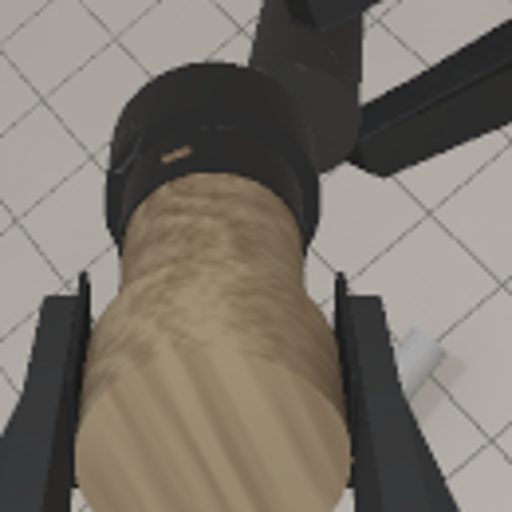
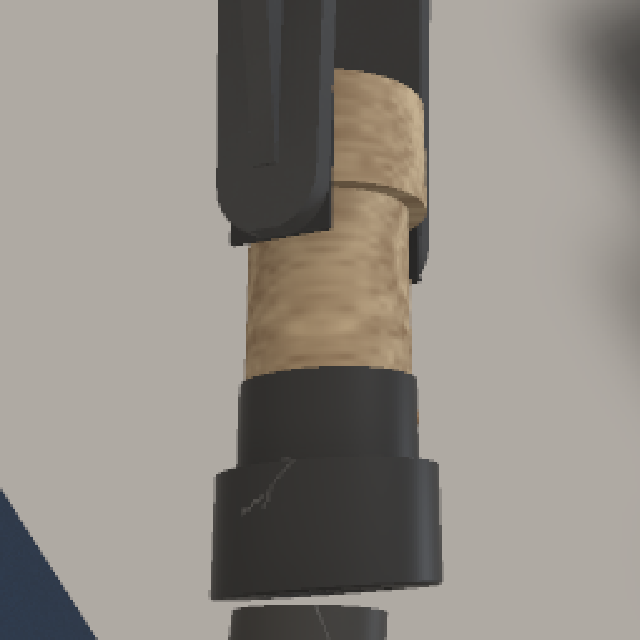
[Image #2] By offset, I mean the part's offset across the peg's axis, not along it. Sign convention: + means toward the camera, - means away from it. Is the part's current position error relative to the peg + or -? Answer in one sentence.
The error is -.
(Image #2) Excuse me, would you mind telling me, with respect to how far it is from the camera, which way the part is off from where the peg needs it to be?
Too far from the camera
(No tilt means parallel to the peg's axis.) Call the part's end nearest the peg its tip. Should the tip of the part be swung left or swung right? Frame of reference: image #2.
It should be swung left.
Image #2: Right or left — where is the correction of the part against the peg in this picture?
Left
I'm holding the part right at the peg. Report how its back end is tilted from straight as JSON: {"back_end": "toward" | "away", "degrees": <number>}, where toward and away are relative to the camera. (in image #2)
{"back_end": "toward", "degrees": 5}
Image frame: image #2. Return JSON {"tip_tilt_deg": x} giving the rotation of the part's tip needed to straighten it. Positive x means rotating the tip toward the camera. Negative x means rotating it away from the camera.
{"tip_tilt_deg": 5}
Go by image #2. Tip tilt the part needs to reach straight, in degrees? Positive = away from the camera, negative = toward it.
-5°
